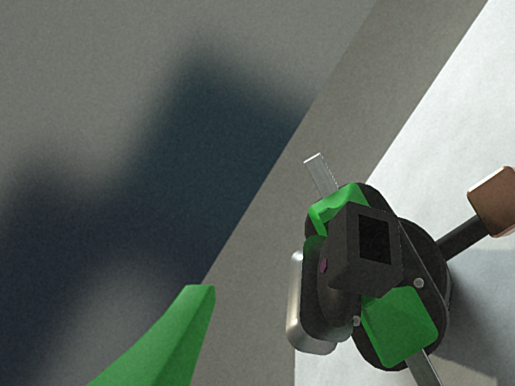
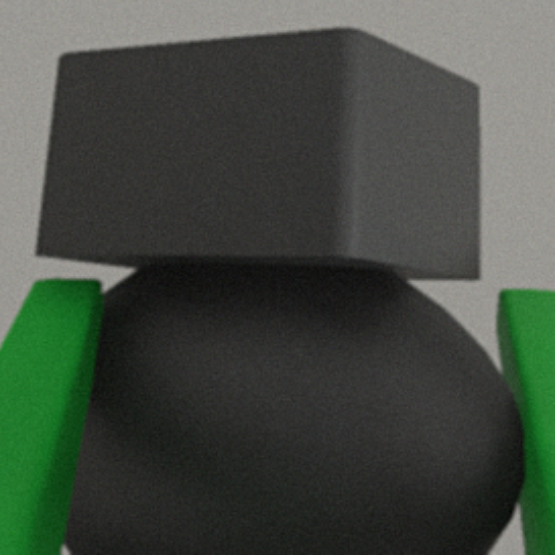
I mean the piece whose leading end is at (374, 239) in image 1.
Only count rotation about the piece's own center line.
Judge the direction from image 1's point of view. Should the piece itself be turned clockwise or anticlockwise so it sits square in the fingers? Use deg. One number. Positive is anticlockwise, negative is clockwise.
31
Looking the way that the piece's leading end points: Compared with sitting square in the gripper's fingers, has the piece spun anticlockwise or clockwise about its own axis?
Anticlockwise
